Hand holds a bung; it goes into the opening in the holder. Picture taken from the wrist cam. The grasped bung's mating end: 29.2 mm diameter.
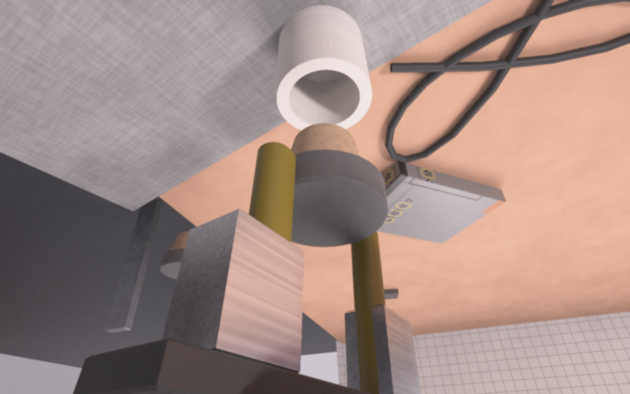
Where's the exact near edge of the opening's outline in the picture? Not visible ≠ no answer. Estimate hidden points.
(322, 69)
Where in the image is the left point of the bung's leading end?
(293, 147)
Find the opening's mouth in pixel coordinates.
(324, 100)
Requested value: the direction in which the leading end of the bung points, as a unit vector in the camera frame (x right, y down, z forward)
[0.01, -0.81, 0.59]
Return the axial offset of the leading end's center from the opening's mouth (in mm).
24.8 mm
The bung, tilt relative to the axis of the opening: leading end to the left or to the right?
right
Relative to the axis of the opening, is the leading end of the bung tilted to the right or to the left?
right
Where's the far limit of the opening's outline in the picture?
(326, 126)
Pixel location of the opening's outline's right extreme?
(360, 97)
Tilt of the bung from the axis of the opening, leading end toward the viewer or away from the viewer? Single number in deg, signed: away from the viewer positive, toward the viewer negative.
2
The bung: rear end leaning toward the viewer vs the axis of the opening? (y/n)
yes
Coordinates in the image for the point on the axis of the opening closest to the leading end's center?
(327, 144)
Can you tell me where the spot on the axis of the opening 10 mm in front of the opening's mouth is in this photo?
(325, 117)
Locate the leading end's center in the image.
(323, 146)
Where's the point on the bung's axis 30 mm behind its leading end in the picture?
(324, 212)
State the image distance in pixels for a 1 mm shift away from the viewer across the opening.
1.9
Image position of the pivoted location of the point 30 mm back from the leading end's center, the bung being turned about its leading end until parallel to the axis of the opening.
(328, 214)
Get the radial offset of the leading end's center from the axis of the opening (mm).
1.6 mm
